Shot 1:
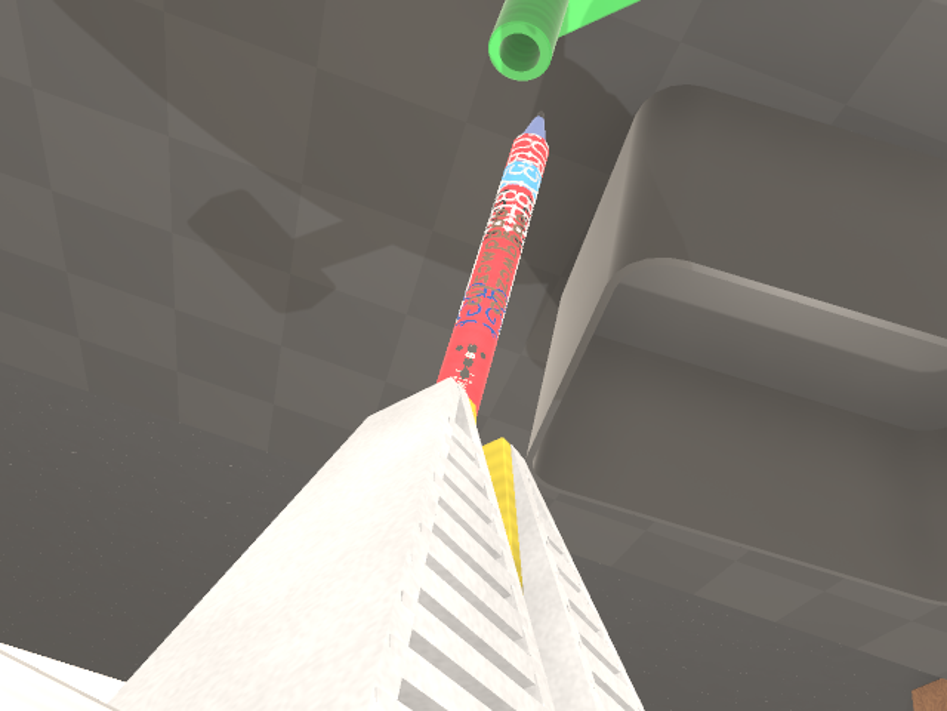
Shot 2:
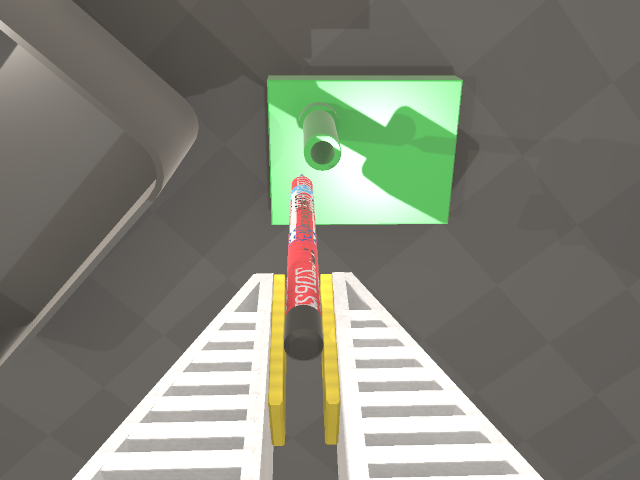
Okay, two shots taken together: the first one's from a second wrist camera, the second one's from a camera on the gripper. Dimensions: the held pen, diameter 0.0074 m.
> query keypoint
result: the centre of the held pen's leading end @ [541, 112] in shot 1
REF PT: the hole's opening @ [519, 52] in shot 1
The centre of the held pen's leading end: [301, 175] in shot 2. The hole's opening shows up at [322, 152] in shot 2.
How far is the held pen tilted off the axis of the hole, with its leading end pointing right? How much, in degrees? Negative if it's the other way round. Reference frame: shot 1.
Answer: 0
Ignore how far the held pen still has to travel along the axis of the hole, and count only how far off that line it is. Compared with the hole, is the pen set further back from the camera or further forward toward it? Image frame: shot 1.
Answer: Further back
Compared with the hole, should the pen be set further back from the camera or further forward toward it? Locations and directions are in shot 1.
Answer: Further forward
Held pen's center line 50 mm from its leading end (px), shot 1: [492, 277]
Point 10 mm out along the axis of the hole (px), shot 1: [510, 77]
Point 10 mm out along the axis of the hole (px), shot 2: [323, 160]
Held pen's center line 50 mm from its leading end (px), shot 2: [302, 230]
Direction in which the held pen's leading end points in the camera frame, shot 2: [-0.03, -0.41, 0.91]
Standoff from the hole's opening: 14.2 mm
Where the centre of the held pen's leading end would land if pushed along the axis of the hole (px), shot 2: [301, 163]
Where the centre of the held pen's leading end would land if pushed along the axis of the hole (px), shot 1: [552, 75]
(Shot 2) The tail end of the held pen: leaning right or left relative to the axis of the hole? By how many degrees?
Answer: 0°
